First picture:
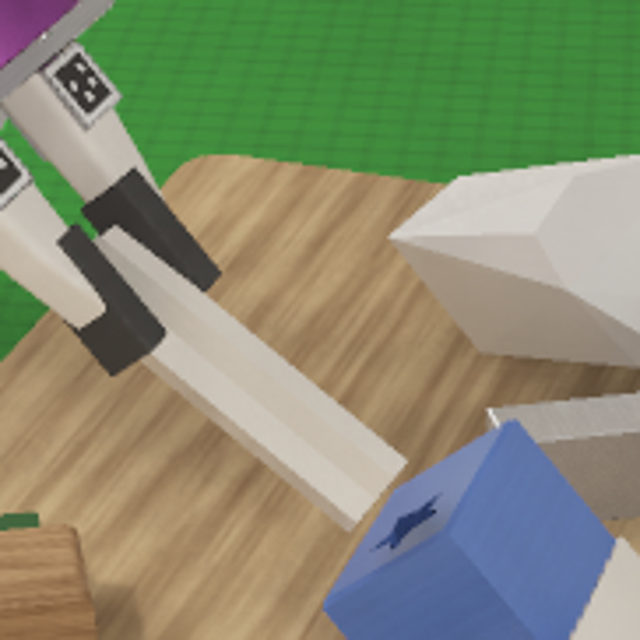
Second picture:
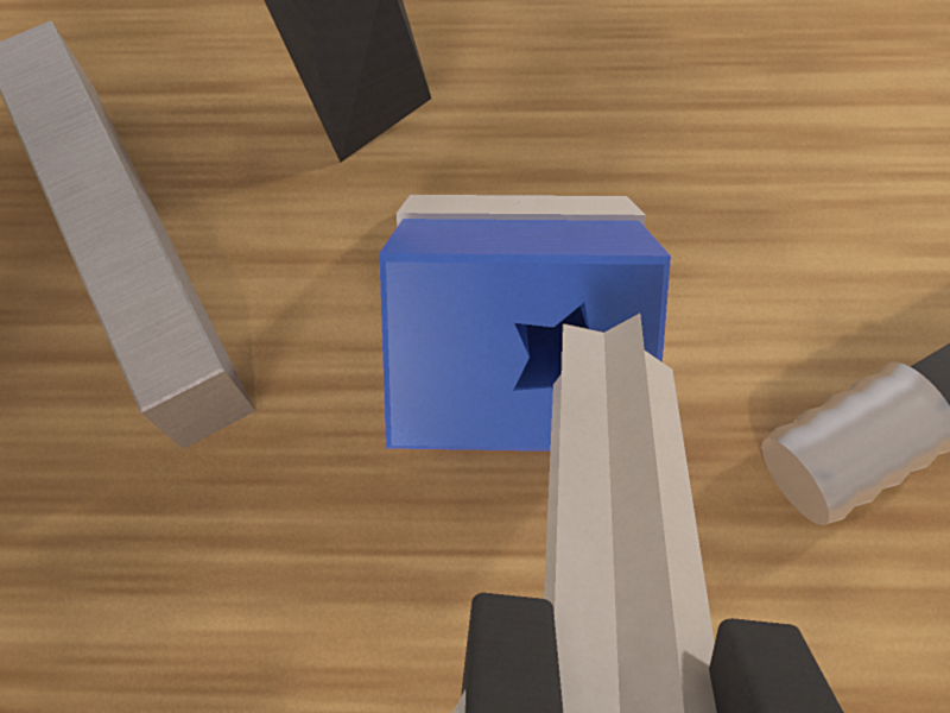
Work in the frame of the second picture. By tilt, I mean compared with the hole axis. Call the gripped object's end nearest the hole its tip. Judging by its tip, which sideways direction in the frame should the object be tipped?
Left

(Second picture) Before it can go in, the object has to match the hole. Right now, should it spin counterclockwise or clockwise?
counterclockwise

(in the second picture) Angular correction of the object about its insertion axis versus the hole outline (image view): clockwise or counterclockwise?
counterclockwise

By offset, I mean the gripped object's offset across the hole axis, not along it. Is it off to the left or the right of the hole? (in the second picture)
right

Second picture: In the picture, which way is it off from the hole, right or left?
right

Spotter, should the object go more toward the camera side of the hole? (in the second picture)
No

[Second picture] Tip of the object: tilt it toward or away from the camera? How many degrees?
Away, 14°
